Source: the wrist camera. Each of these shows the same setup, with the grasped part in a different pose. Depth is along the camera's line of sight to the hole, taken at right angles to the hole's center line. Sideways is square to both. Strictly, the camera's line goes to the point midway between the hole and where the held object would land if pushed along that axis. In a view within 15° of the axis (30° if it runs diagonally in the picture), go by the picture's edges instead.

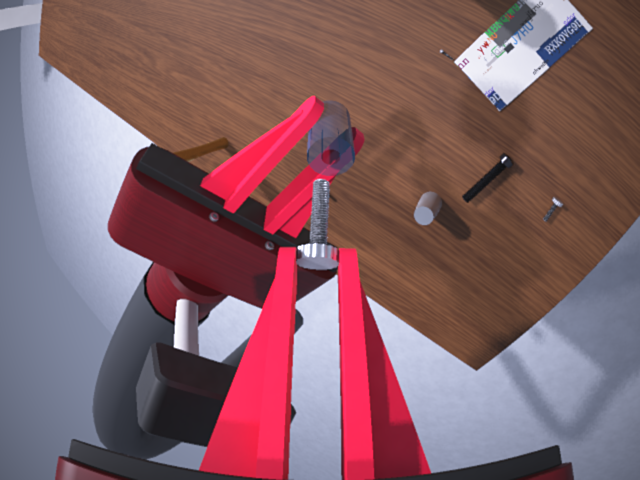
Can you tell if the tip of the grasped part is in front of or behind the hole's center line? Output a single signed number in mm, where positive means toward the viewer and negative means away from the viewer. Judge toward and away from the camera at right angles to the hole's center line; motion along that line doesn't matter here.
-3
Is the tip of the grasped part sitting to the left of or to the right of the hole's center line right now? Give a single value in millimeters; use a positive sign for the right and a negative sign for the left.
-4
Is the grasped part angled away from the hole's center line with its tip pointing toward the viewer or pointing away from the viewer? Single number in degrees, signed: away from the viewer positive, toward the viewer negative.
-19
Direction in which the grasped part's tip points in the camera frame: [0.05, -0.93, 0.36]

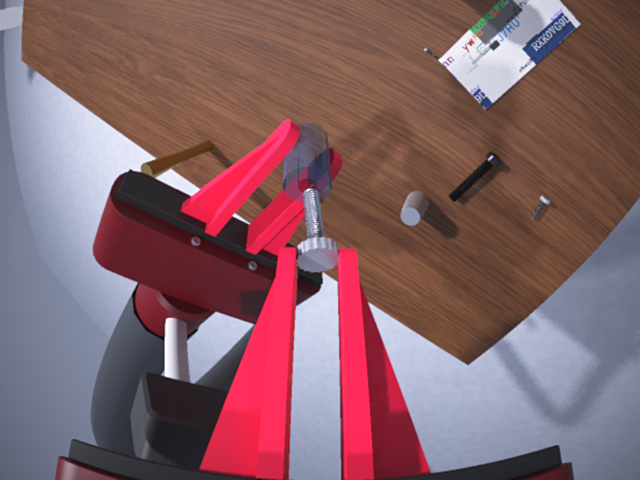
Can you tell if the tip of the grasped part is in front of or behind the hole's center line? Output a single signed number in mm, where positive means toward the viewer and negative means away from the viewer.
-3
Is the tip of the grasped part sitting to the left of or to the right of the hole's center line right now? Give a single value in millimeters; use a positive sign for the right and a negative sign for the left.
1
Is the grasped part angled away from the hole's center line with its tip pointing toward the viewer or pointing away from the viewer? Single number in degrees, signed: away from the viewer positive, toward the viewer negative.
-2
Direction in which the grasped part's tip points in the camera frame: [-0.09, -0.80, 0.60]

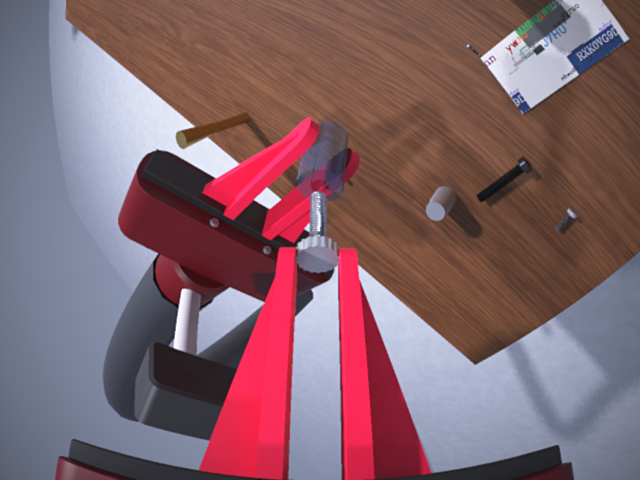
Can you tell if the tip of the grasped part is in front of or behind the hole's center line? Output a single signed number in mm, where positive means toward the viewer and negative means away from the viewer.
-1
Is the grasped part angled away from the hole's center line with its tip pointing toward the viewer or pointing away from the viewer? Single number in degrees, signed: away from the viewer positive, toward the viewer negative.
7
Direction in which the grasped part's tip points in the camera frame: [0.01, -0.76, 0.65]

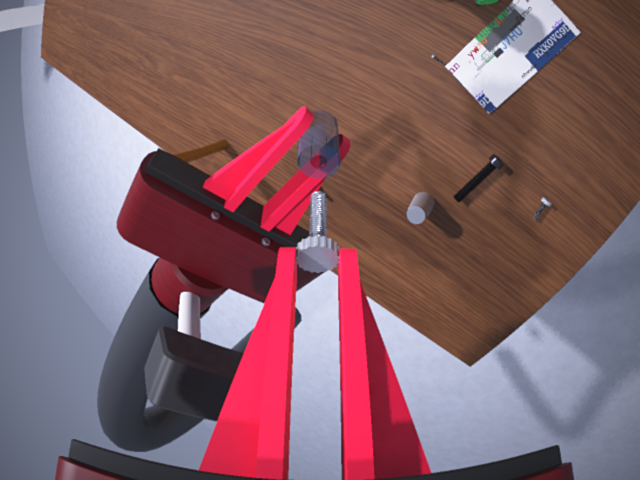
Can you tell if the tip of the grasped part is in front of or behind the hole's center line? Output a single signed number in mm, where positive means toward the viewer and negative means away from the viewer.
0
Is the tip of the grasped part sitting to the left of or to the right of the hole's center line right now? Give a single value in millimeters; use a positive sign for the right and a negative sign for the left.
0
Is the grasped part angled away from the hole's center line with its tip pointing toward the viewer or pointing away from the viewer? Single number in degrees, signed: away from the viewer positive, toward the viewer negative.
0
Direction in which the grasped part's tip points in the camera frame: [0.01, -0.76, 0.65]

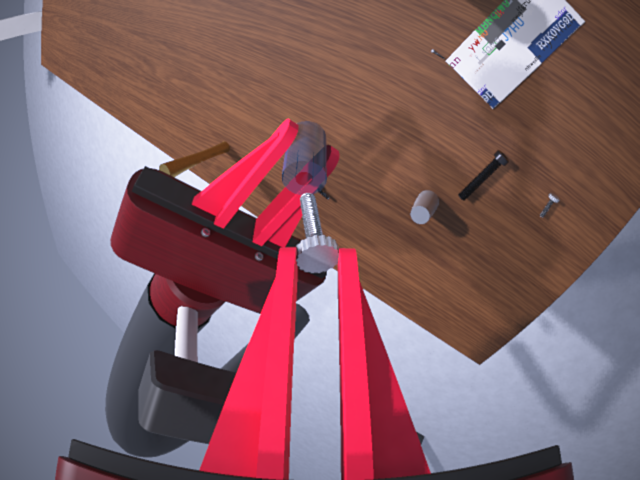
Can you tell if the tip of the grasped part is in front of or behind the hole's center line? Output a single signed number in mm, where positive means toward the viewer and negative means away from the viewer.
0
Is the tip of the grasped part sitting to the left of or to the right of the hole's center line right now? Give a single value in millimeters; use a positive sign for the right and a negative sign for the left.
2
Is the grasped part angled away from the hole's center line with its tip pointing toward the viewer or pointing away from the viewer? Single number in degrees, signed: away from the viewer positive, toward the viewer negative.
3
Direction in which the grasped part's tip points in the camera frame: [-0.14, -0.74, 0.66]

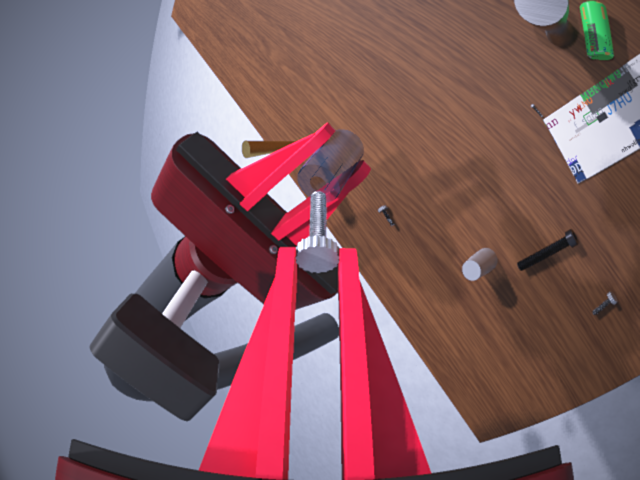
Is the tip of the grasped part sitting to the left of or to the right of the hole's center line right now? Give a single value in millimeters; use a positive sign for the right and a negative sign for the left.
3
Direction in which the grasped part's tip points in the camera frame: [0.01, -0.76, 0.65]

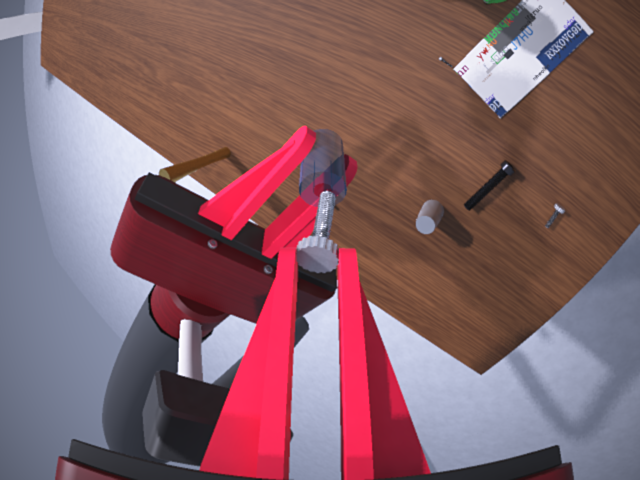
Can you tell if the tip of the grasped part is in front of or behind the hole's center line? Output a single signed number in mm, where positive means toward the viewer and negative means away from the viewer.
-1
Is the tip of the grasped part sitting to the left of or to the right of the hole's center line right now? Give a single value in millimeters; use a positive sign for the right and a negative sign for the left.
2
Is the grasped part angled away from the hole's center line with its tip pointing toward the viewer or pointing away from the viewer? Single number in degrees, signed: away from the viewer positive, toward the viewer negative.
-1
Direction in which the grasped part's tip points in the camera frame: [0.13, -0.76, 0.64]

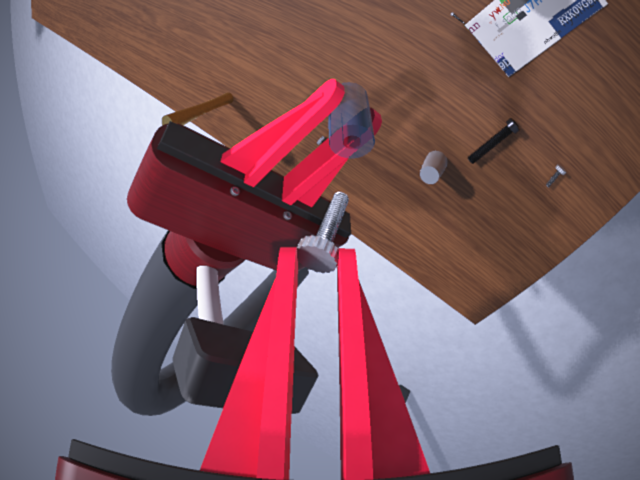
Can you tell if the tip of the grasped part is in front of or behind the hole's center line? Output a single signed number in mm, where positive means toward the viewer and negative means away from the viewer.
-8
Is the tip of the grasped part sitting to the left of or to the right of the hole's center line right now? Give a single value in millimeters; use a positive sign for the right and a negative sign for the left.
-5
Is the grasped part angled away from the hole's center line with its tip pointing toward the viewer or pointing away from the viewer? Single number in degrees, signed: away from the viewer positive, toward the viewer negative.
9
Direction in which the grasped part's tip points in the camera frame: [0.32, -0.74, 0.59]
